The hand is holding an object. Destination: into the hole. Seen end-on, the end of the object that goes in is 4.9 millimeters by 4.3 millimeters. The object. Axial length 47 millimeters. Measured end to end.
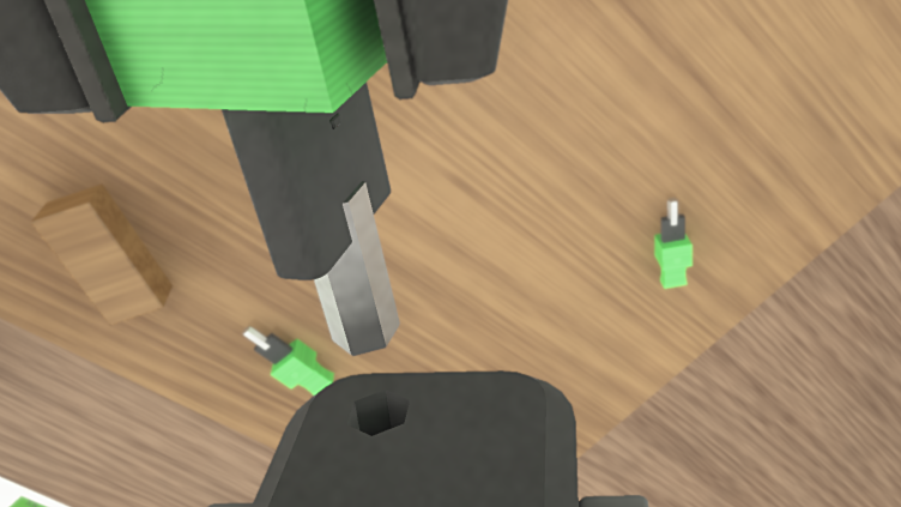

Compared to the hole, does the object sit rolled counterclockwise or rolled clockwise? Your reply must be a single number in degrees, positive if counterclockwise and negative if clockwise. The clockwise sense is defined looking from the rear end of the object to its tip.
-14

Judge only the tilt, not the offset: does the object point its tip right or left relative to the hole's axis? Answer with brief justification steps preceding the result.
Tip at (367, 334)
20 mm back along its center line: (298, 84)
If it were straight, that would be at (326, 75)
The difference has a component of 28.5 px left
At about 17.0 px/mm, that's 28.5 / 17.0 = 1.7 mm
Its rear end leans asin(1.7 / 20) = 5° that way, so its tip points right
Answer: right

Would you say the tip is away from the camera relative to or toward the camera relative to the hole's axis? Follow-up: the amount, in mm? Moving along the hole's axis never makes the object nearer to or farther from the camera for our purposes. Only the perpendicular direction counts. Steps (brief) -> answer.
Tip at (367, 334), hole at (378, 412)
Gap along the axis ≈ 9.9 mm
Pushed straight in, it lands at (383, 435)
Its miss has a component of 23.6 px toward the camera
Scale that way ≈ 8.57 px/mm
Offset = 23.6 / 8.57 = 2.8 mm
Answer: toward, 2.8 mm

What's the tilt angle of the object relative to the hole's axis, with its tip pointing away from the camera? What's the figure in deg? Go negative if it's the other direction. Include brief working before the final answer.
If it were straight, the object would be seen about 54° from end-on
It's seen about 51° from end-on
Its rear end leans 54 - 51 = 3° toward the camera, so its tip points away from the camera
Answer: 3
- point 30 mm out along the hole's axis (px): (323, 61)
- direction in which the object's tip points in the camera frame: [0.08, 0.86, 0.50]
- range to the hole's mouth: 6.8 cm
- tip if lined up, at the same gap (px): (363, 313)
